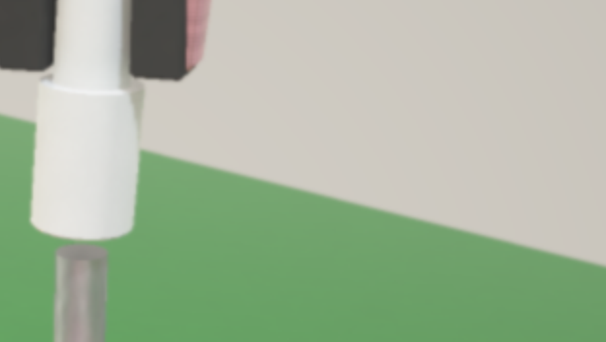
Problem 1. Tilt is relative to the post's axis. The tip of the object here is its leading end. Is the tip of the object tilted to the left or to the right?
The tip is tilted to the left.
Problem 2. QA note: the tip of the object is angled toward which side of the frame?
Left
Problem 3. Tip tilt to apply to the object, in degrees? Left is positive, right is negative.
-3°
